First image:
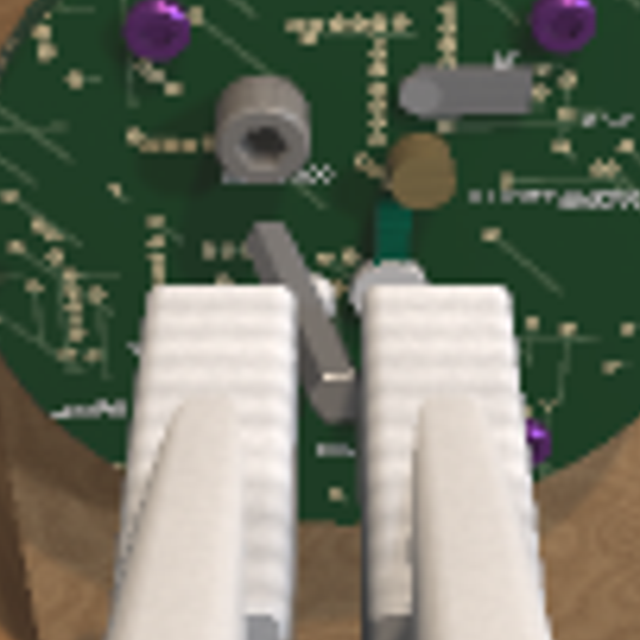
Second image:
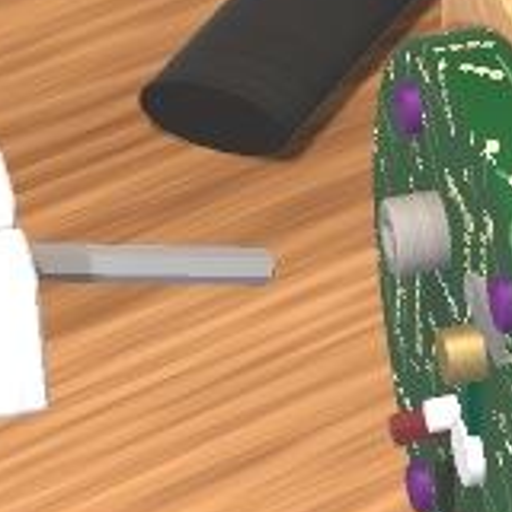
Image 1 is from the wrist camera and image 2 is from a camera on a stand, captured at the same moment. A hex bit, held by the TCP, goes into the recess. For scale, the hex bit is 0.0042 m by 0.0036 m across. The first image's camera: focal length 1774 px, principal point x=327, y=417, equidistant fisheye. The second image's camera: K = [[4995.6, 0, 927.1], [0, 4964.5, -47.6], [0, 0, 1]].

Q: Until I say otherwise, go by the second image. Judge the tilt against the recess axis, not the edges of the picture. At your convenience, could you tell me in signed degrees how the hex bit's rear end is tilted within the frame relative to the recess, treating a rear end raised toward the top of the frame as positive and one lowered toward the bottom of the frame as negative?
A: +10°
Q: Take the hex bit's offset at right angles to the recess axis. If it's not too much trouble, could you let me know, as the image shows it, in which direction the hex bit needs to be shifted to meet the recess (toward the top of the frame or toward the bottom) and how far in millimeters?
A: Toward the top of the frame, 0.6 mm
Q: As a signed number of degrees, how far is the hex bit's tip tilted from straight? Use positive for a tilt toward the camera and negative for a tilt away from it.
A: -17°
